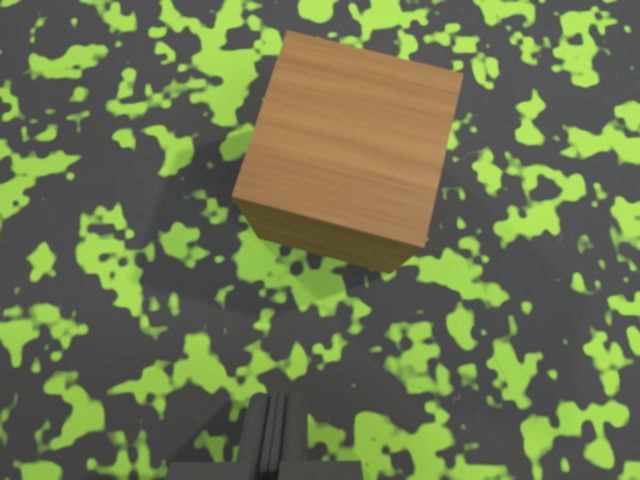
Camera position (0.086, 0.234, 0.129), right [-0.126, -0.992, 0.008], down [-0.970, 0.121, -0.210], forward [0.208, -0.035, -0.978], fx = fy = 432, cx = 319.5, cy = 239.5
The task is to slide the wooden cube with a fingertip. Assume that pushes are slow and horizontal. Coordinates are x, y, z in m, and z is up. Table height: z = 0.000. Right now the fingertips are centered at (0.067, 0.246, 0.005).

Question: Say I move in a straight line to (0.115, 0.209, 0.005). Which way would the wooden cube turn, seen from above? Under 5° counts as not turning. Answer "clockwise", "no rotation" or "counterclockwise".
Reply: counterclockwise

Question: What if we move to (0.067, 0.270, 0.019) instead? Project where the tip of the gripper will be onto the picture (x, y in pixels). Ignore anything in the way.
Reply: (173, 436)
